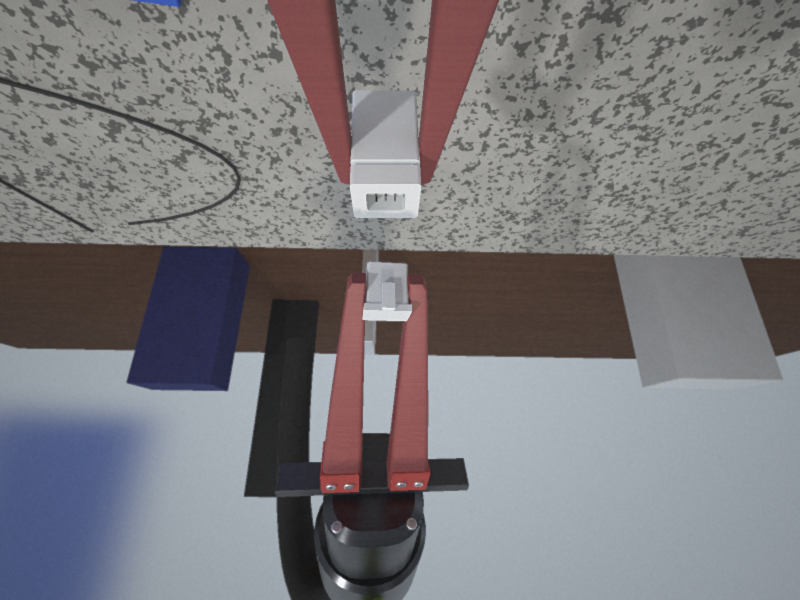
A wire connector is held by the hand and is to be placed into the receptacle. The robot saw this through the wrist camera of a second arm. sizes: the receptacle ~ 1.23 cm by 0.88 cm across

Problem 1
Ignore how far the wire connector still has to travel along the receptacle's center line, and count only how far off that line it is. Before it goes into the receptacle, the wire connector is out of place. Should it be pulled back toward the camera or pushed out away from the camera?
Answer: Pulled back
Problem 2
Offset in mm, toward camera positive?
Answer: -3.4 mm
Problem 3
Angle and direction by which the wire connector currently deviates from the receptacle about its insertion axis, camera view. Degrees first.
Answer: 7° clockwise
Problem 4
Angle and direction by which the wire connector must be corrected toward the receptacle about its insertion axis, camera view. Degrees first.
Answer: 7° counterclockwise
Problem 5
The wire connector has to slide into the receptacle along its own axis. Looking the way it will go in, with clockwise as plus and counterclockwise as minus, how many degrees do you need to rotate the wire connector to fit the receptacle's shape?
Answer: -7°
